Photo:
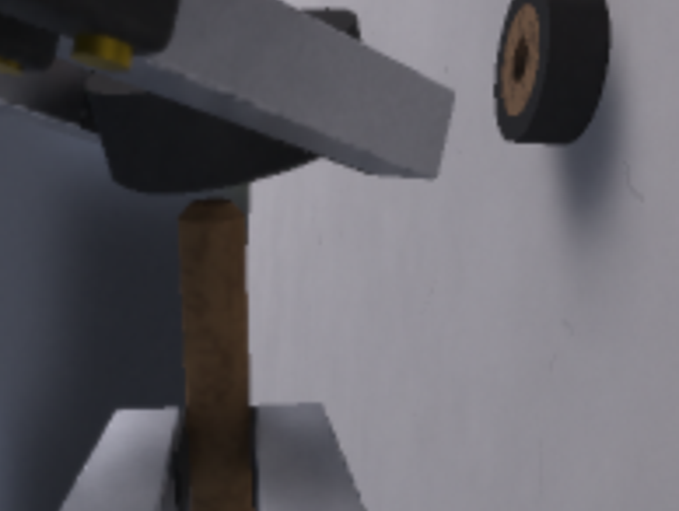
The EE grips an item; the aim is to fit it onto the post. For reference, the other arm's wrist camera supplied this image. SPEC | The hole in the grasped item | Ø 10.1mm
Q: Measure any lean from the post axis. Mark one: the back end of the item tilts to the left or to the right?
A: left
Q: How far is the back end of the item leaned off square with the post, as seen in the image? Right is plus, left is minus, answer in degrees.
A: -11.4°
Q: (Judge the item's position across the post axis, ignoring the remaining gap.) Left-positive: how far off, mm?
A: -4 mm
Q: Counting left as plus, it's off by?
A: -4 mm
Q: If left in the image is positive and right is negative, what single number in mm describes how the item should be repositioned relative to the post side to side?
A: +4 mm
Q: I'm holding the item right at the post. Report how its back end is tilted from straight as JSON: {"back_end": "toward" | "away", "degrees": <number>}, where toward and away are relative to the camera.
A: {"back_end": "toward", "degrees": 8.0}
